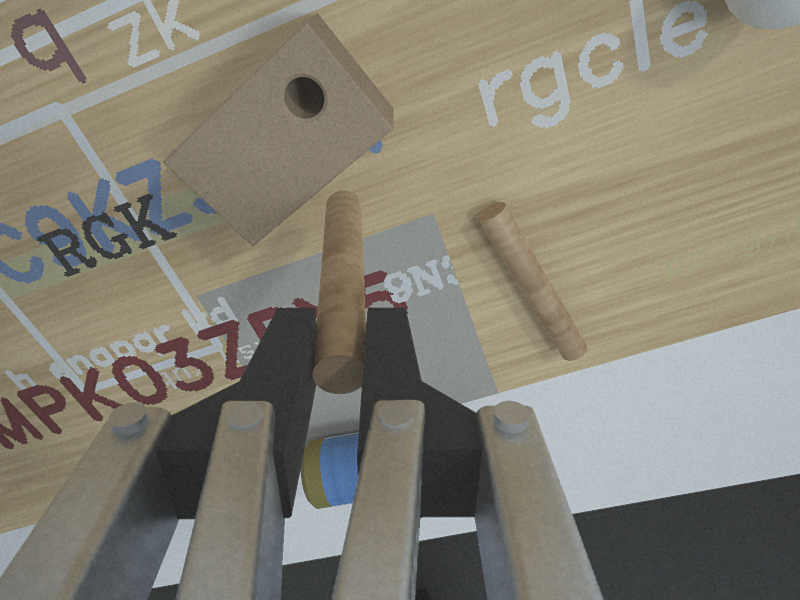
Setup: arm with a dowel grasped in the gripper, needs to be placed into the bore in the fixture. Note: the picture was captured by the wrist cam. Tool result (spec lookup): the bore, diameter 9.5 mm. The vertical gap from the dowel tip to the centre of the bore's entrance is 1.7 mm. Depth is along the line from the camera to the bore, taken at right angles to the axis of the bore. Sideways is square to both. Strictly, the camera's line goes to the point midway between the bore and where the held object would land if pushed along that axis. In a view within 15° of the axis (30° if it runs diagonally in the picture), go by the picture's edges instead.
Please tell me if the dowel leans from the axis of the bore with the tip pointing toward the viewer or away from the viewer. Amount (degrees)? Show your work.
Tip at [344, 206]
50 mm back along its center line: [341, 331]
If it were straight, that would be at [322, 310]
The difference has a component of 14.8 px away from the viewer
At about 4.59 px/mm, that's 14.8 / 4.59 = 3.2 mm
Its rear end leans asin(3.2 / 50) = 4° that way, so its tip points toward the viewer
Answer: 4° toward
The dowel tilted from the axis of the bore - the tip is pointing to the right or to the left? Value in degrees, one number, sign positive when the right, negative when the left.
-5
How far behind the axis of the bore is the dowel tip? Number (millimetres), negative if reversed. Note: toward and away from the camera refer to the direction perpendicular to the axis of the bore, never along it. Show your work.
Tip at [344, 206], bore at [303, 98]
Gap along the axis ≈ 1.7 mm
Pushed straight in, it lands at [344, 204]
Its miss has a component of 82.2 px away from the viewer
Scale that way ≈ 3.91 px/mm
Offset = 82.2 / 3.91 = 21.0 mm
Answer: 21.0
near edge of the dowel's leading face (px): [350, 191]
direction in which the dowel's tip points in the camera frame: [-0.07, -0.60, 0.80]
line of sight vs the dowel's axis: 27°
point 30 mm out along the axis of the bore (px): [281, 131]
